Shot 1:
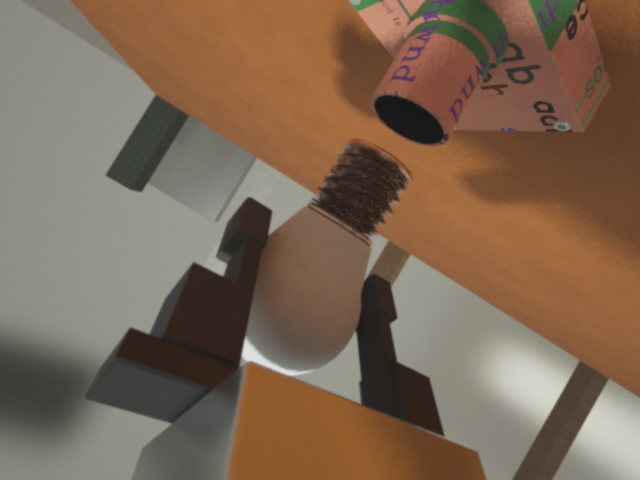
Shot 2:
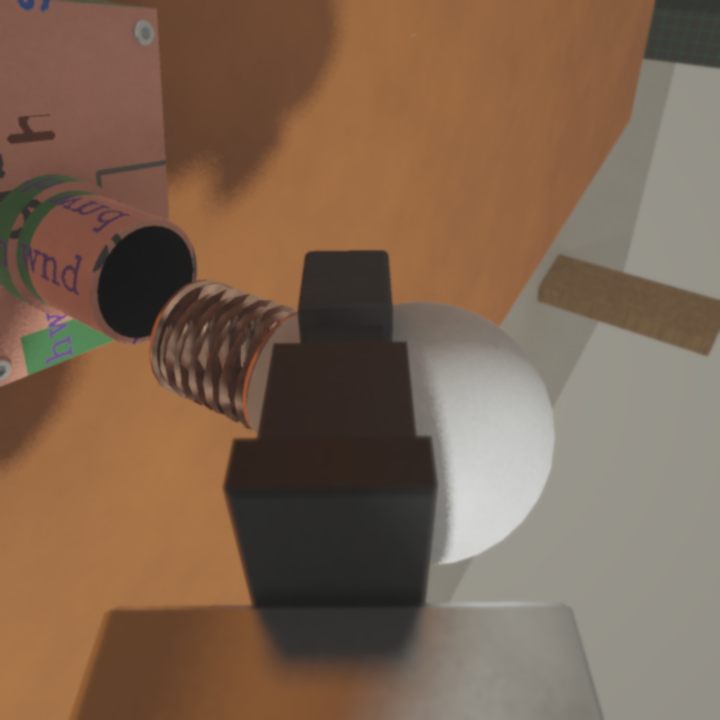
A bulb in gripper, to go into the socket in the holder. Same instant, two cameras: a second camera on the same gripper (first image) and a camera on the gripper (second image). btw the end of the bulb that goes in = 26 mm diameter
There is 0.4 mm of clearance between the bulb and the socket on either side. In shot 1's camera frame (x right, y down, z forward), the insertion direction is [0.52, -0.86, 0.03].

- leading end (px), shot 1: (380, 160)
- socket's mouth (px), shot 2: (148, 283)
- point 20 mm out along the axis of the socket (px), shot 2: (211, 311)
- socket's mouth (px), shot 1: (407, 121)
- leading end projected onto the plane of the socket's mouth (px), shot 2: (134, 307)

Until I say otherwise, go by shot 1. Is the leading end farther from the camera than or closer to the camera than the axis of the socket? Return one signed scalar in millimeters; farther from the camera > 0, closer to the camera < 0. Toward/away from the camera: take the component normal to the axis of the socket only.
-6.3

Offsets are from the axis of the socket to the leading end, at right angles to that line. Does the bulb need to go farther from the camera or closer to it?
Farther from the camera, by 6.3 mm.
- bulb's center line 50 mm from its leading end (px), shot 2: (397, 420)
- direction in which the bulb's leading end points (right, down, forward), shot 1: [0.53, -0.85, -0.02]
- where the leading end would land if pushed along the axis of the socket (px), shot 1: (409, 112)
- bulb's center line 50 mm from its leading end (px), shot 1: (298, 289)

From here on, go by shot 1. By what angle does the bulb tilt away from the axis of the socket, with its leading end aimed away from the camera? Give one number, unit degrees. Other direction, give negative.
-2.7
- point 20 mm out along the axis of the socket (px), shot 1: (378, 170)
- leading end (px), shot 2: (192, 335)

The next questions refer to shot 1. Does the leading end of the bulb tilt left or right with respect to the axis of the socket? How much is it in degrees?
right, 1.3 deg

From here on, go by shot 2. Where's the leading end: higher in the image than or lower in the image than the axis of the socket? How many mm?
lower, 6.4 mm
